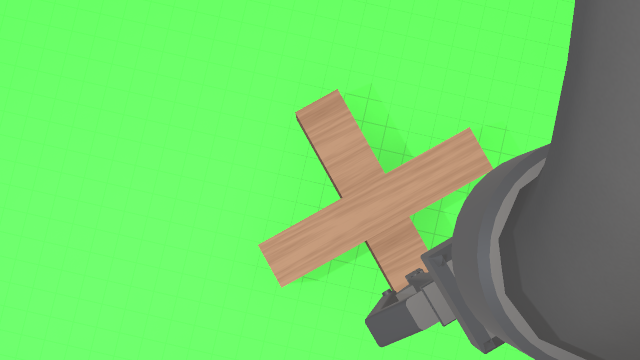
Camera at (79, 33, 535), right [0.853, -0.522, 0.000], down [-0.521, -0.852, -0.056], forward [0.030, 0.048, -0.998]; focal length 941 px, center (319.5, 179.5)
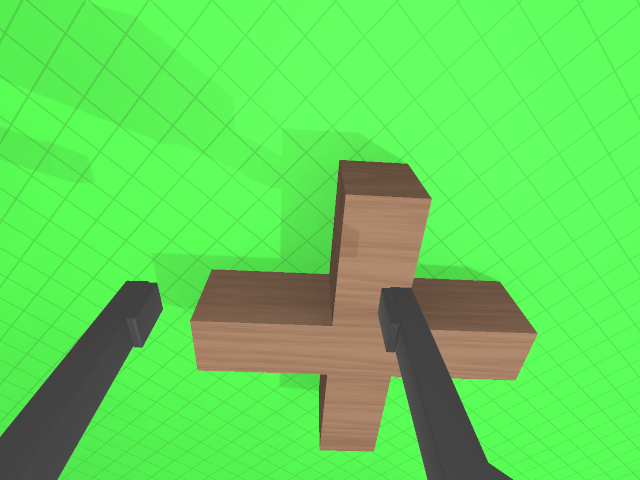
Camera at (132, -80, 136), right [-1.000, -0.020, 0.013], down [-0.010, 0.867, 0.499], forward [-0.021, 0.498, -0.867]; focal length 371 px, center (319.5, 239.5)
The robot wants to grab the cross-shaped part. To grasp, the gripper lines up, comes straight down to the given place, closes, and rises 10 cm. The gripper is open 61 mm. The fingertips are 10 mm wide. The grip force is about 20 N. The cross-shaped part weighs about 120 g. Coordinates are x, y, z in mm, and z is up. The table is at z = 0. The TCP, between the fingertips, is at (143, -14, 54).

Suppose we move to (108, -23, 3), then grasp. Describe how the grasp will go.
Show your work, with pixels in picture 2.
Open fingertips: (295, 194) and (451, 199)
Their height above the table: 3 mm
Way in: clear.
The fingers overlap it by 30 mm from their tips.
Width at the pads: 25 mm
Once gripped, the pads press on it head-on.
Weight: about 120 g
Center of mass: (358, 323), 52 mm horizontally from the middle of where it's gripped
The pads can hold that.
Answer: It's held firmly, and lifts cleanly.
